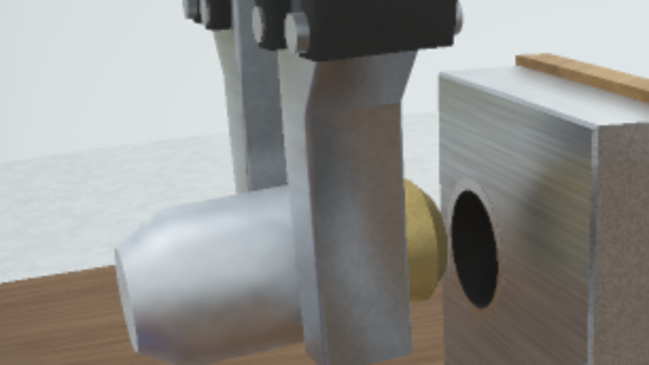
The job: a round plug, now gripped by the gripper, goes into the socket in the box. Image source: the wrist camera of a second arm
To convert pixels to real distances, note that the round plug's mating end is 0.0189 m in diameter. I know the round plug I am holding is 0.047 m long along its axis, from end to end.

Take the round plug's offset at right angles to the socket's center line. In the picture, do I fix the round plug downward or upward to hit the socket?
Fix it downward in the picture.
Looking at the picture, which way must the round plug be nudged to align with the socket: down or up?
Down
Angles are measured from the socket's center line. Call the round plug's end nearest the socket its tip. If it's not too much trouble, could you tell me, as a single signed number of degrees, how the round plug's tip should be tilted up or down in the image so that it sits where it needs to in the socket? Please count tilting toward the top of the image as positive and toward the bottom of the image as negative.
-2.5°
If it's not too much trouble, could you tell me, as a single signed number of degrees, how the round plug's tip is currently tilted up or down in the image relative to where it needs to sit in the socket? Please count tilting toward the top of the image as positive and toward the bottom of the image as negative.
+2.5°
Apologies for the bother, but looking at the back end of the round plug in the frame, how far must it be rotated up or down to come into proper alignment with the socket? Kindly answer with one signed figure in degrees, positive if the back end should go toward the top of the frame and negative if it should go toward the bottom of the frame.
+2.5°
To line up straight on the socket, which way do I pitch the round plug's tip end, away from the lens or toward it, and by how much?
Toward the lens, 1.8°
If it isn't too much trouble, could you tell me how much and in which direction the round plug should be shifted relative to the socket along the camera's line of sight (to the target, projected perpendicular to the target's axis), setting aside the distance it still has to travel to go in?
4.6 mm away from the camera
